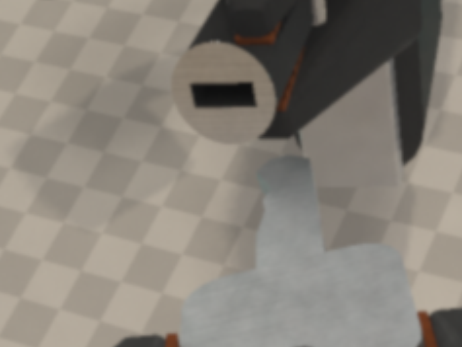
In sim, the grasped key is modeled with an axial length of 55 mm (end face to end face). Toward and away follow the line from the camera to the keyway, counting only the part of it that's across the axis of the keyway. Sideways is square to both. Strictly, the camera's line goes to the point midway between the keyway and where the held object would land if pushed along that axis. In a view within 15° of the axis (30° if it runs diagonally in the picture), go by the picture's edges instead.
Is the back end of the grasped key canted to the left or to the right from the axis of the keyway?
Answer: right
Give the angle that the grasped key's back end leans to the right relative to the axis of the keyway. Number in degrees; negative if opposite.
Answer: 10
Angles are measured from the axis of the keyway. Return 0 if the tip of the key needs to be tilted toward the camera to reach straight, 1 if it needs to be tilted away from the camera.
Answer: 0
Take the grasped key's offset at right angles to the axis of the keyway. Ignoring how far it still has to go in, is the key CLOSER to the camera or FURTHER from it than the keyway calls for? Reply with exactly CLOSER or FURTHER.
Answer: FURTHER
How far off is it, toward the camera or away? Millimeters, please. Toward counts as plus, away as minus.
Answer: -4.9 mm
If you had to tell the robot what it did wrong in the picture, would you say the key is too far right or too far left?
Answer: I'd say it's too far right.
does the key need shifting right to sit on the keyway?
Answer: no
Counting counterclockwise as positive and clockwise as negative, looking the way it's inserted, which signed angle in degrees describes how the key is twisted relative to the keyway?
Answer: 7°
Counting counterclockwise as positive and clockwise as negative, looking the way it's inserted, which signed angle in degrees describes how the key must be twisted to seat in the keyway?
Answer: -7°
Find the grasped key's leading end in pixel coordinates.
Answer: [282, 166]
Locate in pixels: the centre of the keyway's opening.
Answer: [223, 95]
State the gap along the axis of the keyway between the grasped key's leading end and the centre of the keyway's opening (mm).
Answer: 0.7
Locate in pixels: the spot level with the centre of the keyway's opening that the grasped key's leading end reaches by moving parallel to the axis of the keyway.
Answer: [283, 163]
